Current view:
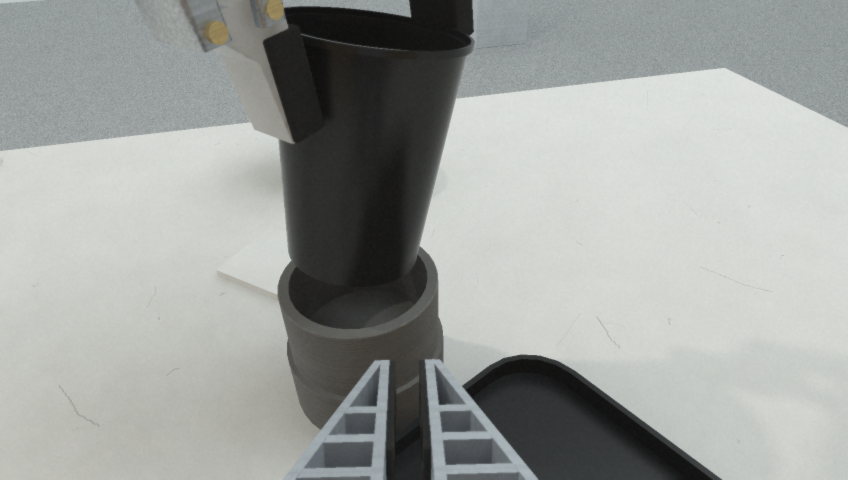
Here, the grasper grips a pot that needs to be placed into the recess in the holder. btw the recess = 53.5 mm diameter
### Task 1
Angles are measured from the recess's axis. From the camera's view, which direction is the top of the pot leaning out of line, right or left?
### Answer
Right
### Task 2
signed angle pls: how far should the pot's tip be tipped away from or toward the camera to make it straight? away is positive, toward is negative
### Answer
+4.8°
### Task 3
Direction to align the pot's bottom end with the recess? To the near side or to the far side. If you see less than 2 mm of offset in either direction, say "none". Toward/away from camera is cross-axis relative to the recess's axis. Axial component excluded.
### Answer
none
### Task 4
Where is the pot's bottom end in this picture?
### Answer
(353, 249)
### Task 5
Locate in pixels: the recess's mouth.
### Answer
(358, 277)
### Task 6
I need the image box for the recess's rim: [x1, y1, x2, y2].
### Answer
[288, 236, 427, 328]
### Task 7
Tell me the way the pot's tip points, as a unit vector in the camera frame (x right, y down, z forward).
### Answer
[-0.13, 0.86, 0.50]
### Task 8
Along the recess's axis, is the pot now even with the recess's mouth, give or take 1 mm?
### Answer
No
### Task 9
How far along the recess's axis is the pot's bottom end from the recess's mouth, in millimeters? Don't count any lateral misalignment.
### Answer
13.9 mm
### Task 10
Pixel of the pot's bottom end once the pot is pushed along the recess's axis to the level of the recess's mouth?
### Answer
(357, 277)
